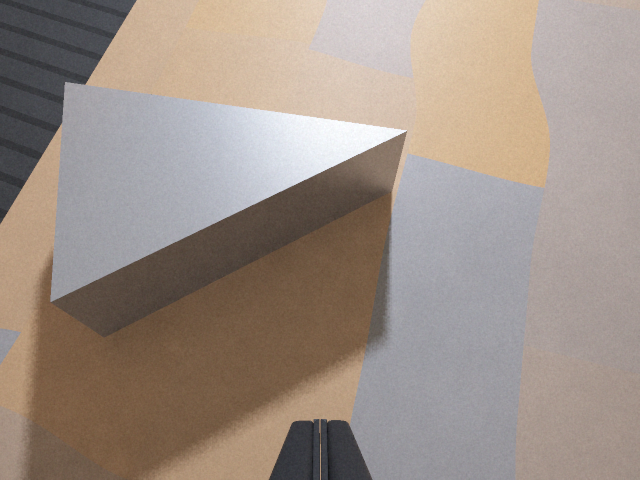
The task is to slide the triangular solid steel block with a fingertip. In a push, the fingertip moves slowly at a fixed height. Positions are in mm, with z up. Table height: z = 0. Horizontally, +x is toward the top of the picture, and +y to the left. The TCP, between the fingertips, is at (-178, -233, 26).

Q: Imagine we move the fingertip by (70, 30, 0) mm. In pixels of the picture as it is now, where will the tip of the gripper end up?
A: (212, 161)

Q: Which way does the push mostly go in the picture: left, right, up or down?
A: up

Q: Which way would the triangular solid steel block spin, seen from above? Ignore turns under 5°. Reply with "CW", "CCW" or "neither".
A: CCW

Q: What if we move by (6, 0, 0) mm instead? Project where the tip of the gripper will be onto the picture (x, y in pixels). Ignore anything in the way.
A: (320, 400)

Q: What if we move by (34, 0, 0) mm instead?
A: (320, 282)
